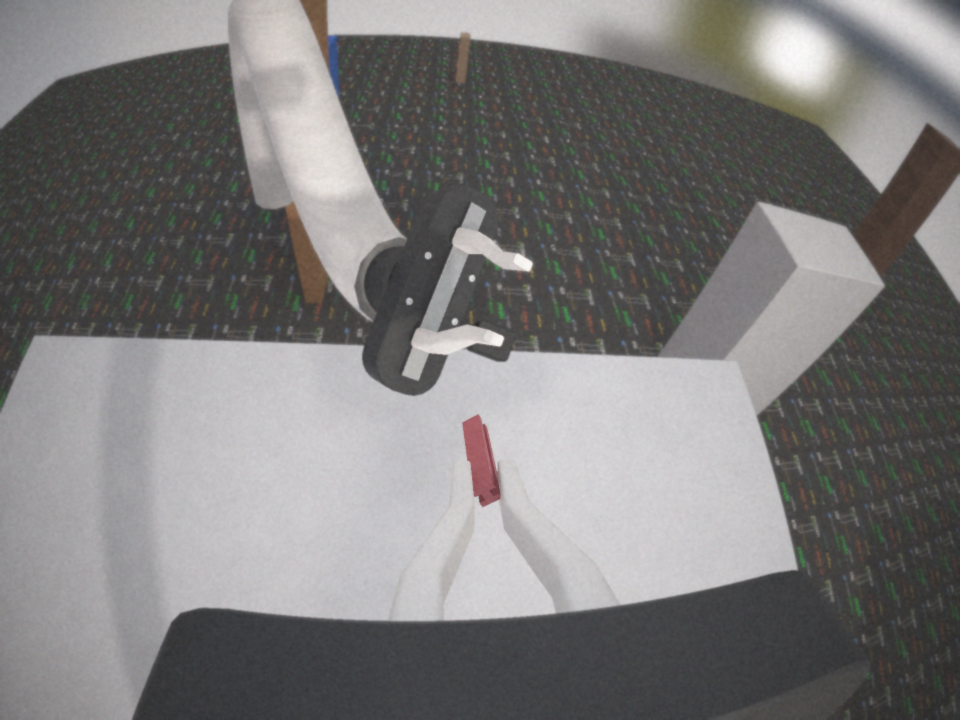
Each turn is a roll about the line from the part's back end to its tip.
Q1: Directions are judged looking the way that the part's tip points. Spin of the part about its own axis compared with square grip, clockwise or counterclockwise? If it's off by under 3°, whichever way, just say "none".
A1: counterclockwise
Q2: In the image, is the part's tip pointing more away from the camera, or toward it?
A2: away
